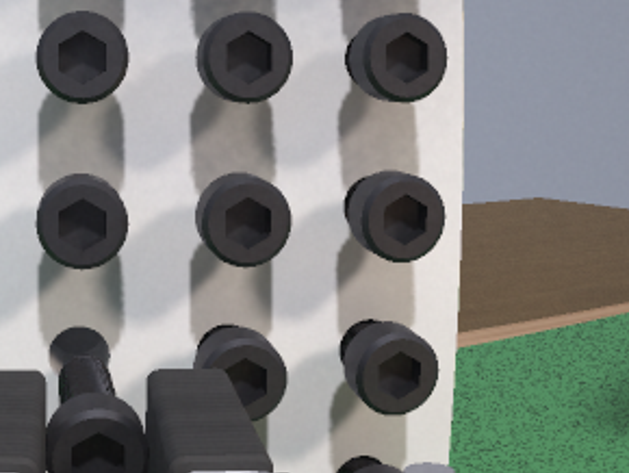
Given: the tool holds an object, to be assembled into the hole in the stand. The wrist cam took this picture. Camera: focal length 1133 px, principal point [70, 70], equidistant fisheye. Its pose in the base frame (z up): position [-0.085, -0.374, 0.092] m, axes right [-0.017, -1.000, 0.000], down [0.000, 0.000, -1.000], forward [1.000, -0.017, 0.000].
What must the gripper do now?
Shift the object 1 mm left and 3 mm toward the top of the picture. Then guide it straight in.
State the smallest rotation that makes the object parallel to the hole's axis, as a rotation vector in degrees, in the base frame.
[0, 0, -1]
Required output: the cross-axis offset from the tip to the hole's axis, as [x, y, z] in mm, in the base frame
[0.0, 0.7, 3.0]
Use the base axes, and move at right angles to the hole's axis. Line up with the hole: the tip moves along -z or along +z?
+z
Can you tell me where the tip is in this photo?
[84, 379]
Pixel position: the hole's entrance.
[79, 356]
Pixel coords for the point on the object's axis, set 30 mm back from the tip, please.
[95, 443]
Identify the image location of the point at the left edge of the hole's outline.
[48, 356]
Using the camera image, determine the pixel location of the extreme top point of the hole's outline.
[79, 326]
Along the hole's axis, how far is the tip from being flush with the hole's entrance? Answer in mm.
Hard to tell when looking along the axis: roughly 0 to 8 mm. A look from the side would help.
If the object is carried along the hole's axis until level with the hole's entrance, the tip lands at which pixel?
[84, 375]
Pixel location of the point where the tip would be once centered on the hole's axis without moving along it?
[79, 360]
